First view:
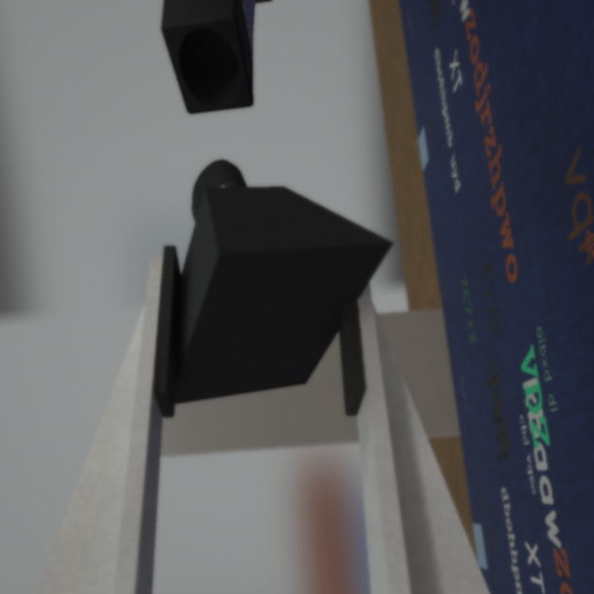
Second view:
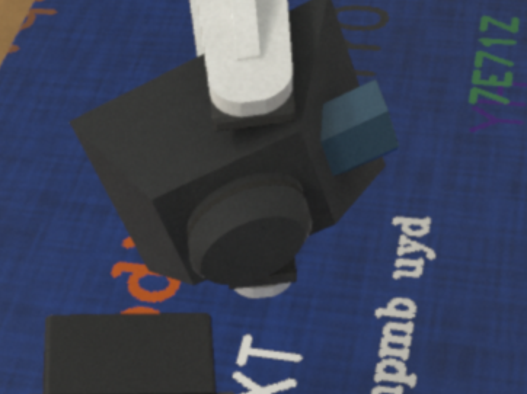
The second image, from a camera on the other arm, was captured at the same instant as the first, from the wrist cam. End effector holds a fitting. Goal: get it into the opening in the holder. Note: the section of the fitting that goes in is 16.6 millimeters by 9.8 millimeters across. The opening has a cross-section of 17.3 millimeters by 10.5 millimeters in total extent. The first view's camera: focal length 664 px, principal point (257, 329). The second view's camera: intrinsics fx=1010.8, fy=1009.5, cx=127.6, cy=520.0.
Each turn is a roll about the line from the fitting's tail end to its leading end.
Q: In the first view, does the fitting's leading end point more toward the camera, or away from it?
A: away

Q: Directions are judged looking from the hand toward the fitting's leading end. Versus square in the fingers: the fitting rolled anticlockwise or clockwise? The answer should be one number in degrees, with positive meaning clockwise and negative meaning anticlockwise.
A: 17

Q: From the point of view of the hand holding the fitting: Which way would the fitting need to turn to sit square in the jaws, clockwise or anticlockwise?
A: anticlockwise
